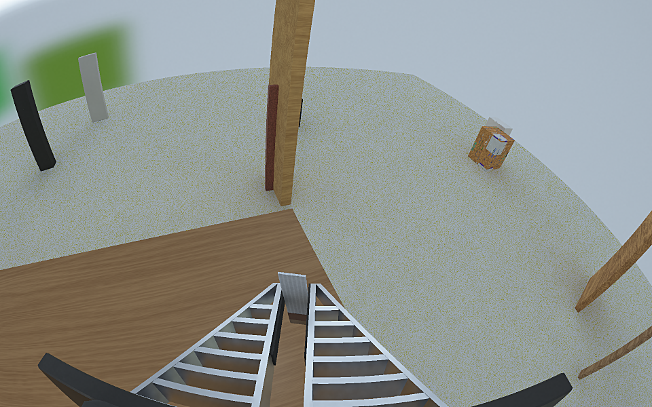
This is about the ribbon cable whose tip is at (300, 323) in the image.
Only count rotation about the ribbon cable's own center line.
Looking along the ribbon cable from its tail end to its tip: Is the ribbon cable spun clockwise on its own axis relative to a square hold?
Yes
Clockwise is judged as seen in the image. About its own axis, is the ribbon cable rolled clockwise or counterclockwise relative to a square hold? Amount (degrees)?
7° clockwise
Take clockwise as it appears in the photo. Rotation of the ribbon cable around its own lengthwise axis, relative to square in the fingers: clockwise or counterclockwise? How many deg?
7° clockwise
